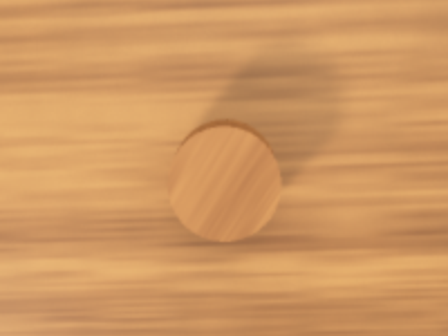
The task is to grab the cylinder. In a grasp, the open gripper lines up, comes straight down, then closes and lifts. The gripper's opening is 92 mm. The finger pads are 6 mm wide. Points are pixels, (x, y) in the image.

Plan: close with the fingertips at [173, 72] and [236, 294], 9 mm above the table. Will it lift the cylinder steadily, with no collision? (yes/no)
yes
